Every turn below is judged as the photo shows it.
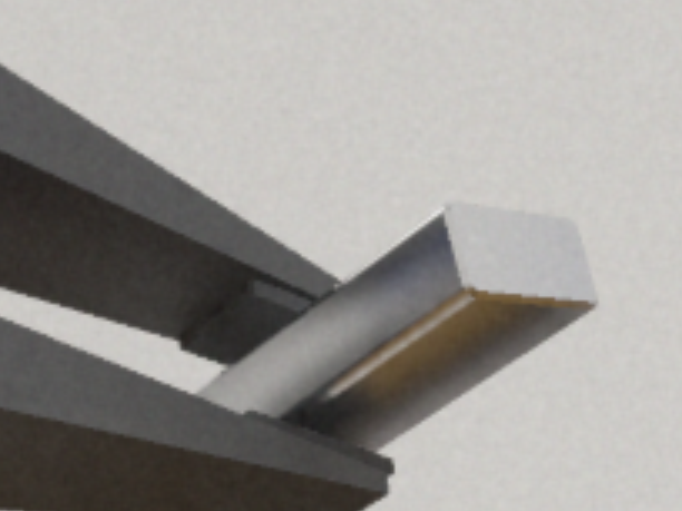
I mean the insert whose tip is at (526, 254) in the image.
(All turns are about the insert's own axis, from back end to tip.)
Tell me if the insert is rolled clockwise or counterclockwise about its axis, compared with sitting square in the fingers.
counterclockwise
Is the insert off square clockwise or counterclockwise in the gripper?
counterclockwise
